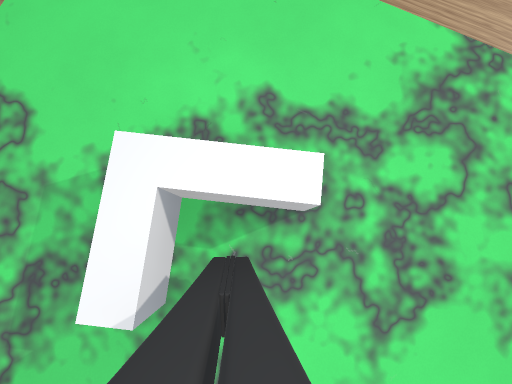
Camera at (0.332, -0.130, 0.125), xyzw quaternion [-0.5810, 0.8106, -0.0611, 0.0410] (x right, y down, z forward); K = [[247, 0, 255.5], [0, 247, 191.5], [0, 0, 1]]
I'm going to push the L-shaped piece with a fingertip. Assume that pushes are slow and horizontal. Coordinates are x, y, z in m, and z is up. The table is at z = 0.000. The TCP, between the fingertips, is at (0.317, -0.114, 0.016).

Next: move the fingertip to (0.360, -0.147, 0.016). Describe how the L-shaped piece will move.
It slides, and turns counterclockwise by about 30° (seen from above).

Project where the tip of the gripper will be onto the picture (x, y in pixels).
(270, 156)
